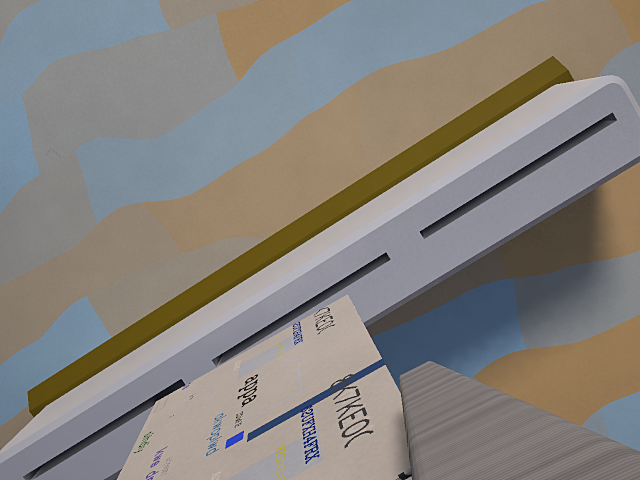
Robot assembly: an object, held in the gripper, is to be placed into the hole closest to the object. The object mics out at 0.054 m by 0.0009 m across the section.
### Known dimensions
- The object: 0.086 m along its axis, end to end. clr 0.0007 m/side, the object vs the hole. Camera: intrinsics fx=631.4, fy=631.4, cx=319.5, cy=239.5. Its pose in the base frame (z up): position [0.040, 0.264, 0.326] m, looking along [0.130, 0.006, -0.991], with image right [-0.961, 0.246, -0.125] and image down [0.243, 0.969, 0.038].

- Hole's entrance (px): (299, 310)
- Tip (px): (252, 349)
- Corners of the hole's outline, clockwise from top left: (211, 359), (385, 252), (390, 259), (216, 366)
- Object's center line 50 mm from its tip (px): (241, 437)
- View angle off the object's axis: 17 degrees
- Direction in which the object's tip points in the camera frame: [-0.07, -0.12, 0.99]
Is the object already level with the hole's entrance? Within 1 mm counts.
No
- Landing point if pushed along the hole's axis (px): (259, 330)
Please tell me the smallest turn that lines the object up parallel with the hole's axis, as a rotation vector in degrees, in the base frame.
[-2, 6, -1]
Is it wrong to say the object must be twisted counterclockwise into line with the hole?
No
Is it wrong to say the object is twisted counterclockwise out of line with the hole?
Yes
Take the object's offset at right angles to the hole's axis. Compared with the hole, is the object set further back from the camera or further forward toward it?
Further back
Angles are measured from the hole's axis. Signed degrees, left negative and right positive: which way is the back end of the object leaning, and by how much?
+4°
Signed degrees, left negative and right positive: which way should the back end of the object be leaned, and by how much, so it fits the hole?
-4°
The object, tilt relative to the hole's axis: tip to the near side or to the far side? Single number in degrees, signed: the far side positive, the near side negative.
+5
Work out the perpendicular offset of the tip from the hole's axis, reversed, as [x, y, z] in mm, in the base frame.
[-11.7, -2.7, -0.2]
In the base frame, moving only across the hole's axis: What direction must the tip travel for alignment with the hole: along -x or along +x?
-x
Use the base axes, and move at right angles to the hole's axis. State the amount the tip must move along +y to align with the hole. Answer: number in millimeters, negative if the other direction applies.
-2.7
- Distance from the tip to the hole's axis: 12.0 mm
